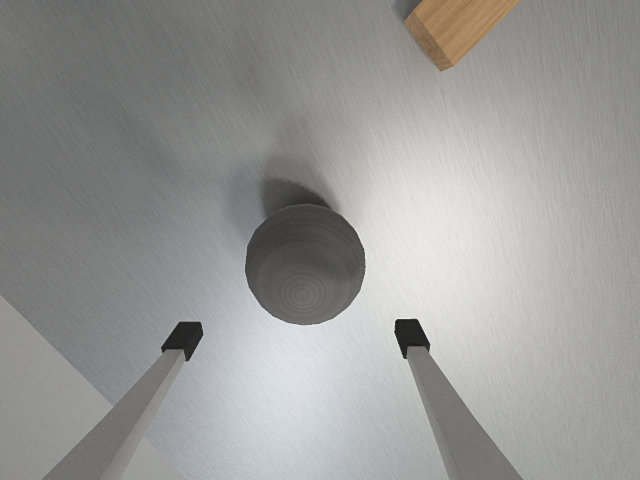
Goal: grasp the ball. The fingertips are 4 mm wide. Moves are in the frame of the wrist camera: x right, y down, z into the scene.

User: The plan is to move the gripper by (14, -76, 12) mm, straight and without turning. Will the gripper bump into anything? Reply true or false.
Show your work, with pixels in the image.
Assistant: Path of the gripper's tip: (298, 326) to (332, 142)
Height above the table: 87 mm to 49 mm
Nothing is in the way.
Answer: false

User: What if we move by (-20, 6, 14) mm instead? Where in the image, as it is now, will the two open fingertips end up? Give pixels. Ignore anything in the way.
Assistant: (170, 333) and (340, 331)

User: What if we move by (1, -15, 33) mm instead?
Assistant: (231, 279) and (380, 277)

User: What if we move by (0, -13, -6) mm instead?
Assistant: (196, 299) and (398, 296)

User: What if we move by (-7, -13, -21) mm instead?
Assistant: (154, 306) and (388, 303)

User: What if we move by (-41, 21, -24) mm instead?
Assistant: (40, 419) and (281, 417)

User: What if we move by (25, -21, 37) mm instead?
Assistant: (279, 265) and (423, 263)

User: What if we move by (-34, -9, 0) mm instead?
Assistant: (115, 304) and (306, 302)

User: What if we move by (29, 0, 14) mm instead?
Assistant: (281, 318) and (452, 316)
